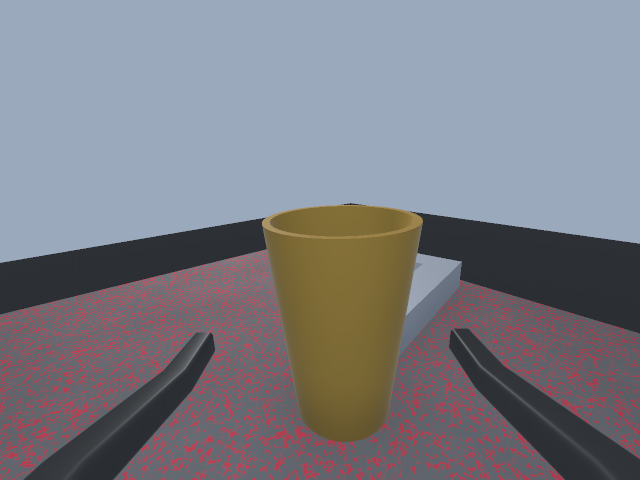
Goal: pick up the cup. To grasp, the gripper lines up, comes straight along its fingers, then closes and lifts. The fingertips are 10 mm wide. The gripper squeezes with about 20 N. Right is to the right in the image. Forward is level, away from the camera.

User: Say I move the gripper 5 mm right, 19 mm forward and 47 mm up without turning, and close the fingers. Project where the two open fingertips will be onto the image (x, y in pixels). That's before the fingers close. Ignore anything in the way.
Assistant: (226, 228) and (451, 222)

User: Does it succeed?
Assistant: Yes

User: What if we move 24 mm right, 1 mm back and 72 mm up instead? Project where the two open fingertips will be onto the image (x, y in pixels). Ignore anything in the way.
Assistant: (251, 171) and (537, 162)

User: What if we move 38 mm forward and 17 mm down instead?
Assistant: (240, 328) and (418, 325)

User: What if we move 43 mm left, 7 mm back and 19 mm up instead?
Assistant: (93, 314) and (351, 310)

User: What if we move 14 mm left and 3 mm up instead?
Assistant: (180, 338) and (416, 335)

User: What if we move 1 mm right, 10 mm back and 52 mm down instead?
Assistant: (224, 453) and (451, 452)

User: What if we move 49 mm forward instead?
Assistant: (242, 292) and (414, 289)

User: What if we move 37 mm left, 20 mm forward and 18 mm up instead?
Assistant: (146, 288) and (357, 283)
